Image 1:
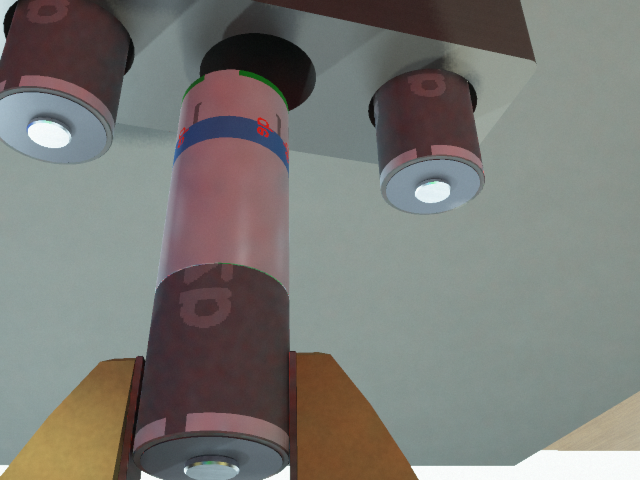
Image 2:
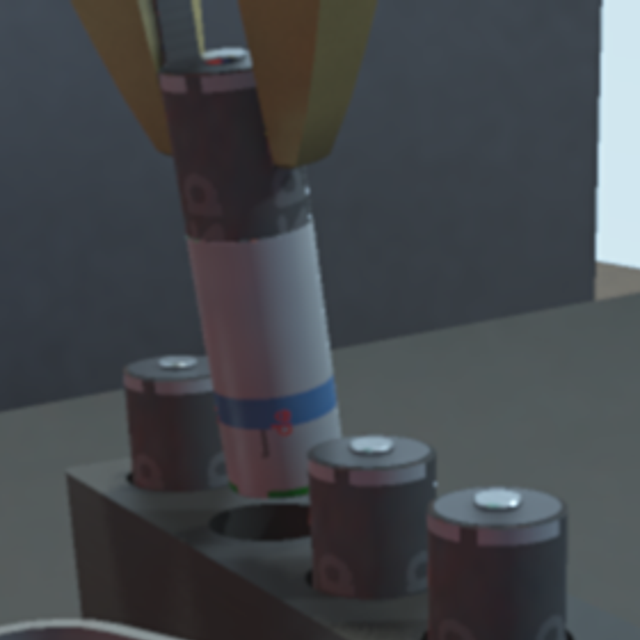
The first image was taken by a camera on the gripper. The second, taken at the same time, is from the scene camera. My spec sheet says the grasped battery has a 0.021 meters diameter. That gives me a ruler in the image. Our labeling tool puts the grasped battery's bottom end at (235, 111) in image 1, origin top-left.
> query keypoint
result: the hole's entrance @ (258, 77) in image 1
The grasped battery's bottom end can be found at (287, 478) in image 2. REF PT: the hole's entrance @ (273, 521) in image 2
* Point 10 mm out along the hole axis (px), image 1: (257, 115)
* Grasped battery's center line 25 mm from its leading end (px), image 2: (266, 341)
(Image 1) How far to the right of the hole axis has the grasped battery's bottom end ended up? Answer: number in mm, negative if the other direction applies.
-4.2
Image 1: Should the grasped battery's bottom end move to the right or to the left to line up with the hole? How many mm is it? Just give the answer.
Right, 4.2 mm
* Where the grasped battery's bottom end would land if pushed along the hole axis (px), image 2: (290, 525)
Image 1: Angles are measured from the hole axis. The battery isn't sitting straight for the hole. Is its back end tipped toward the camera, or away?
Toward
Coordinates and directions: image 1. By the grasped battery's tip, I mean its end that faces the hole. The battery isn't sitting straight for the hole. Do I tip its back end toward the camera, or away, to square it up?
Away
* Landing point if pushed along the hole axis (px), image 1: (237, 78)
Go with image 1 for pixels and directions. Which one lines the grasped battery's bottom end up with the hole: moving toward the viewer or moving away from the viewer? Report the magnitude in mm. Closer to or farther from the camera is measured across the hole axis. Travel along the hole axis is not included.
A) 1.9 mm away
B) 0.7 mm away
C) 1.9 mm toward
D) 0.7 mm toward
D
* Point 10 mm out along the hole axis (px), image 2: (270, 467)
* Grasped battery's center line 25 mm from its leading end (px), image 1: (229, 207)
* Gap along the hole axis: 8.7 mm
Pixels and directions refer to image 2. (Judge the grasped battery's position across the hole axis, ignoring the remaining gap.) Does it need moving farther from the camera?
Yes.
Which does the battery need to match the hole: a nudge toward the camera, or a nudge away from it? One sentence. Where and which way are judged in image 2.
It needs a nudge away from the camera.
